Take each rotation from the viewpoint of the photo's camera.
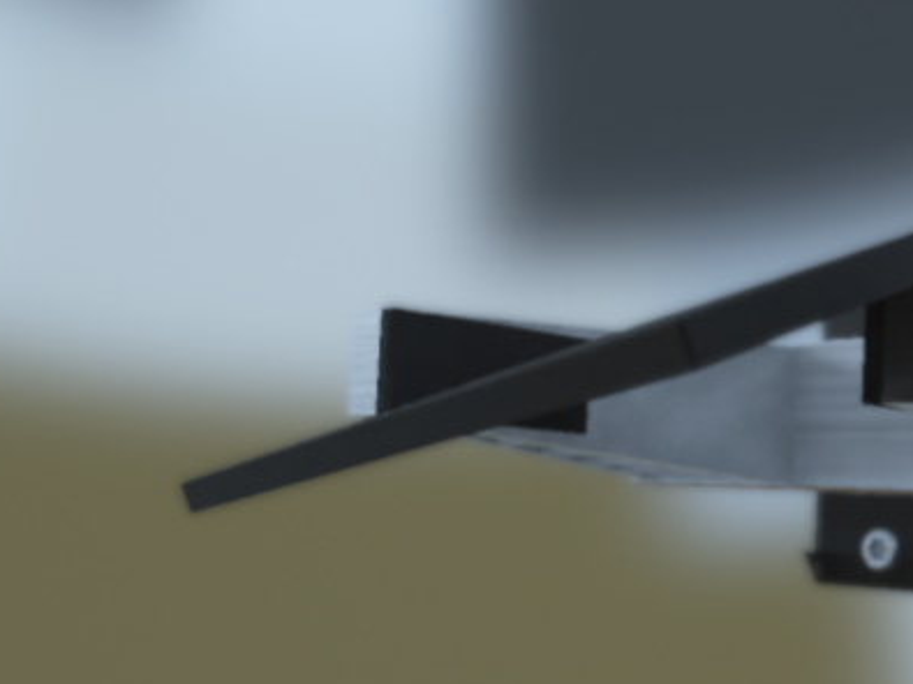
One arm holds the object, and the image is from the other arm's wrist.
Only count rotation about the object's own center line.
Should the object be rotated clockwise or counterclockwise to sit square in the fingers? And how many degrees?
10° clockwise
